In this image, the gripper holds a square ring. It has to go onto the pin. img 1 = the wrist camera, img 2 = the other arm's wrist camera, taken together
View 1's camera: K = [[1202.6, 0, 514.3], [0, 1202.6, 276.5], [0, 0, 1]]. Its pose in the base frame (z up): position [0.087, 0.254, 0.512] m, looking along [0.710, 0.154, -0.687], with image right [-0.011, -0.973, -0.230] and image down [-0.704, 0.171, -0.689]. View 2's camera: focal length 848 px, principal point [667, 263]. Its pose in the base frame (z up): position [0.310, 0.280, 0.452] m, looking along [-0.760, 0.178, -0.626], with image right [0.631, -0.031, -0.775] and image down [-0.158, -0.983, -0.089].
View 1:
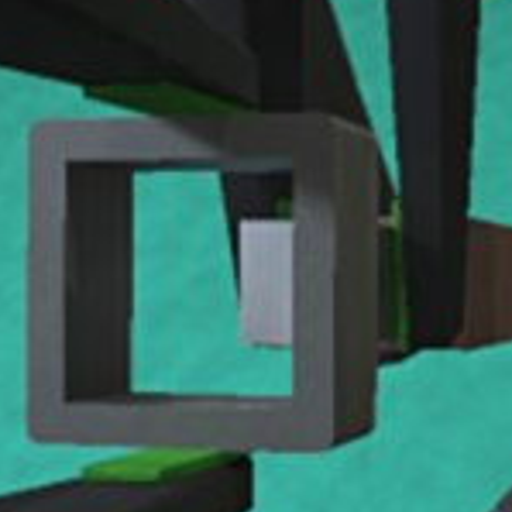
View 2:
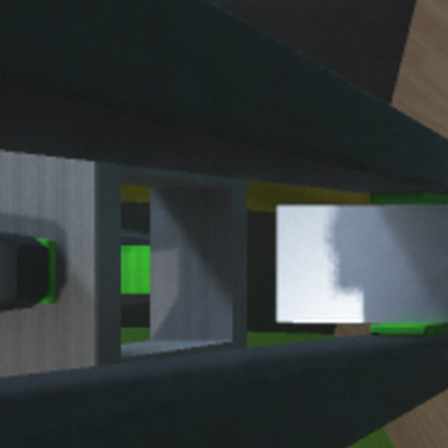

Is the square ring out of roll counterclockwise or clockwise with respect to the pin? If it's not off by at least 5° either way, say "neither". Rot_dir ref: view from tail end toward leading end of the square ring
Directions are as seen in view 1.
neither
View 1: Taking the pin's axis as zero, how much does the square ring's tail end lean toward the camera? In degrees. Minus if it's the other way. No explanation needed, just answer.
0
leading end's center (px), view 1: [235, 282]
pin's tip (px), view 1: [298, 283]
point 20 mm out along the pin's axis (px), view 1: [226, 282]
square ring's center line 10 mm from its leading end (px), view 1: [191, 282]
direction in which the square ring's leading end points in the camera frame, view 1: [0.20, 0.01, 0.98]
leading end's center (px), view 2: [182, 263]
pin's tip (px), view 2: [306, 263]
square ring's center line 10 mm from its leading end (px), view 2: [114, 263]
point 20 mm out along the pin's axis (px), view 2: [168, 263]
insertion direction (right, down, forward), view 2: [1.00, 0.00, -0.08]
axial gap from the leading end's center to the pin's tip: 18 mm
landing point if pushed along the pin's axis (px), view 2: [306, 263]
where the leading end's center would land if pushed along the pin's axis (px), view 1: [298, 283]
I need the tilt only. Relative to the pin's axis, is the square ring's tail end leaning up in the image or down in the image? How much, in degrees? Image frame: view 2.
0°
